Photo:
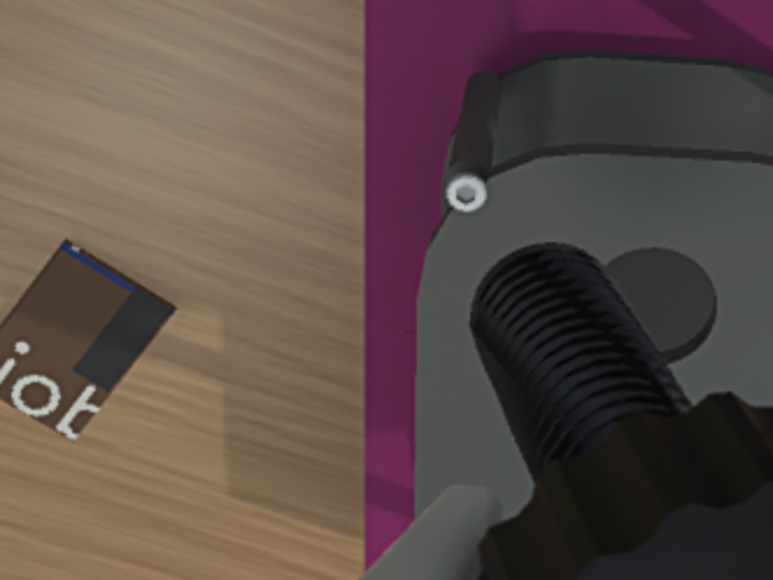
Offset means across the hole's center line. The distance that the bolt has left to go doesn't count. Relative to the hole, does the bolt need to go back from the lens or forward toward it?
Back from the lens, 13 mm.
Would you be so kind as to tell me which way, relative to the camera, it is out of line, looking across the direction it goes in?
Toward the camera
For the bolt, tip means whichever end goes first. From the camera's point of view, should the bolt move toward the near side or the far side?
Toward the far side.
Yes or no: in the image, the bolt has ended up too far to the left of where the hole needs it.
Yes
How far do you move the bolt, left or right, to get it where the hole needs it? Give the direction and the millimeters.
12 mm right
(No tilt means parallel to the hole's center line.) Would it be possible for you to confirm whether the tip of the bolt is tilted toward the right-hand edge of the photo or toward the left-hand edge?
It is tilted toward the left-hand edge.
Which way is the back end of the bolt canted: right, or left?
It's canted right.
